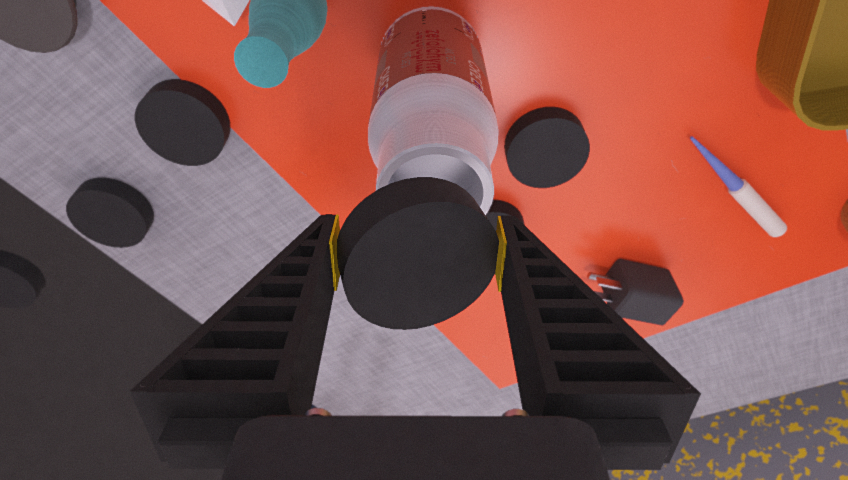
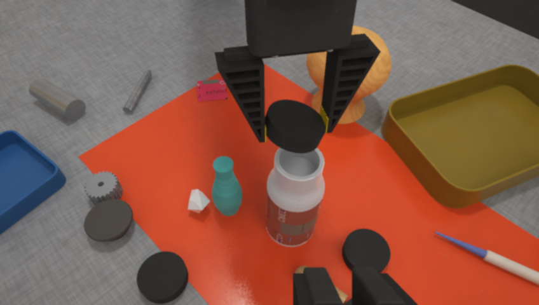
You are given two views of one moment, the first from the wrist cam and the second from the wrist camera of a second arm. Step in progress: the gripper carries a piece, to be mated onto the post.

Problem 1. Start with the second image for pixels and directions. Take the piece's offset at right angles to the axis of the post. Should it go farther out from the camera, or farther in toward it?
Farther in toward the camera, 2.2 mm.

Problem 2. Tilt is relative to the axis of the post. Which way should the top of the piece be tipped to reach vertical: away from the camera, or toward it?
toward

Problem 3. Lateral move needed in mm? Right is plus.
8.7 mm

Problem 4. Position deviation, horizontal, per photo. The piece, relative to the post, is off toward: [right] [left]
Left

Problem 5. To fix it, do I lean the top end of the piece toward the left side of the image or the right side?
Left side
